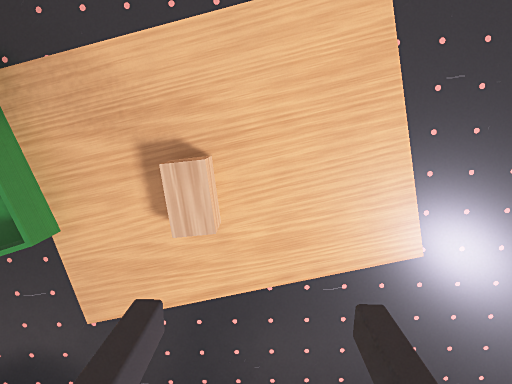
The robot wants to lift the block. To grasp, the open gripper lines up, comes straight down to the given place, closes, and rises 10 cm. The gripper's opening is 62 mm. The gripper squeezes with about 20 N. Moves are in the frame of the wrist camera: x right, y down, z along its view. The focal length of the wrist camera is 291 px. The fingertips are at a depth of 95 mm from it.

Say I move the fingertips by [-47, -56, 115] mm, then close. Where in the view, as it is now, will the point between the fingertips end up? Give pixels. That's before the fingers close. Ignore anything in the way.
[191, 171]

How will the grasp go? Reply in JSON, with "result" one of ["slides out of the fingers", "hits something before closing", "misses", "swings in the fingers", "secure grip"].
{"result": "secure grip"}
